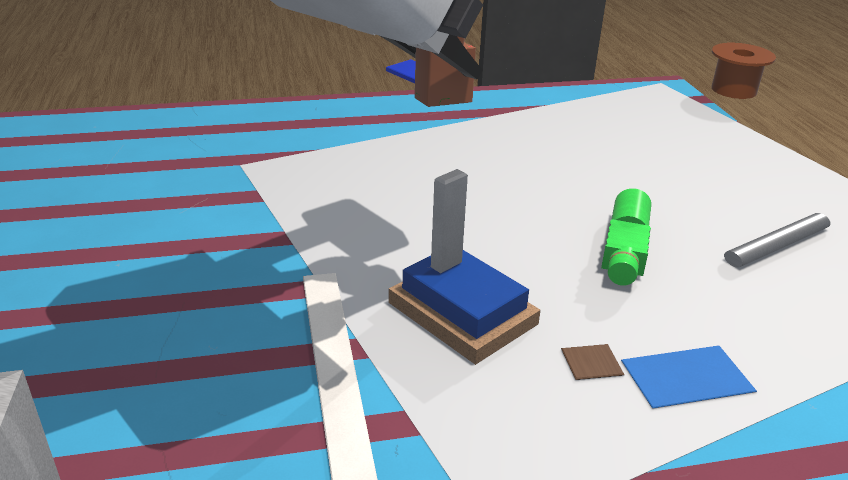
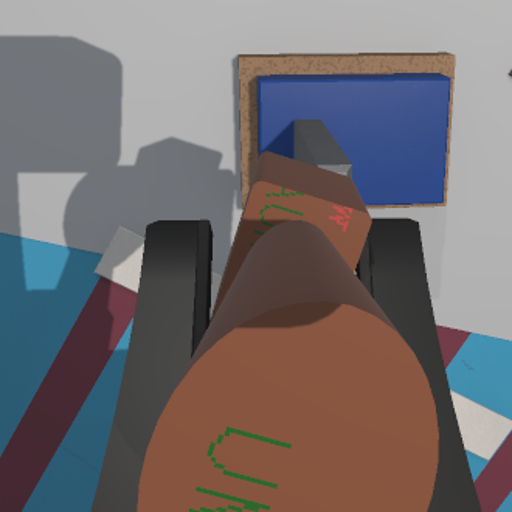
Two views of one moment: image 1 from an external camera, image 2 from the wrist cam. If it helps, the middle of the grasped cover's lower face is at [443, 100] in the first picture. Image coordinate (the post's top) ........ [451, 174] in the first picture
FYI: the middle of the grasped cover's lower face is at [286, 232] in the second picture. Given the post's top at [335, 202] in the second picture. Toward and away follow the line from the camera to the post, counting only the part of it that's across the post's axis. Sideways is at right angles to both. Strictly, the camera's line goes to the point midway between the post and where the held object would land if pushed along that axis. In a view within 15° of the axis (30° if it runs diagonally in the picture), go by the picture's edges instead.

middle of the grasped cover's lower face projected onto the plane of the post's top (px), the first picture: [440, 161]
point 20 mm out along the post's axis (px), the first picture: [453, 132]
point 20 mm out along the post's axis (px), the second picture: [353, 237]
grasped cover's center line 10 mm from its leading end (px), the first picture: [444, 77]
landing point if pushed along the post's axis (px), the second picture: [273, 179]
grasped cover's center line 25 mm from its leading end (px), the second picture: [286, 288]
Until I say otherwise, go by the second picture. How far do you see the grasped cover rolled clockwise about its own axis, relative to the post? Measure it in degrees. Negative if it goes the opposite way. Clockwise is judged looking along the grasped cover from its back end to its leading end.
18.0
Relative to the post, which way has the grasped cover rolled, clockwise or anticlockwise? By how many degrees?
18.0 degrees clockwise
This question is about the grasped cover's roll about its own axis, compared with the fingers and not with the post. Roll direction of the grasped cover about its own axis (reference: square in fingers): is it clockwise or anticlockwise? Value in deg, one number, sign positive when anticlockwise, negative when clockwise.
-18.0
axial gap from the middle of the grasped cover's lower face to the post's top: 29.6 mm
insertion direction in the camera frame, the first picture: [-0.03, 0.84, 0.55]
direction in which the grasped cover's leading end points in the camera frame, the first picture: [-0.03, 0.89, 0.45]
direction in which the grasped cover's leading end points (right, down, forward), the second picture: [-0.02, -0.22, 0.98]
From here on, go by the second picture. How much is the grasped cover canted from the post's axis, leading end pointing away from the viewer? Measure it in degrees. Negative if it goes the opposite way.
6.0
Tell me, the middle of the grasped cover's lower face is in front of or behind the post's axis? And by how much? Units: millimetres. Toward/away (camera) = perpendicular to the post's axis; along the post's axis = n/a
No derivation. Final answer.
8.5 mm in front
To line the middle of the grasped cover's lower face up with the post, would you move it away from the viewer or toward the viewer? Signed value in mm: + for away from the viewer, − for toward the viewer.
8.5
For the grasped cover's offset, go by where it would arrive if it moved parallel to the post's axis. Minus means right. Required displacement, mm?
-9.4 mm
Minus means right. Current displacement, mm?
9.4 mm
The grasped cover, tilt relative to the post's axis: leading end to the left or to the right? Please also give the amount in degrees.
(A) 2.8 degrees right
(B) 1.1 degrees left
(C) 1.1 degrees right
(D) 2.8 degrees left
A
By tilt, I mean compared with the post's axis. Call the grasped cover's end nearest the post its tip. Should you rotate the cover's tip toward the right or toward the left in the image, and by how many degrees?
Toward the left, 2.8°
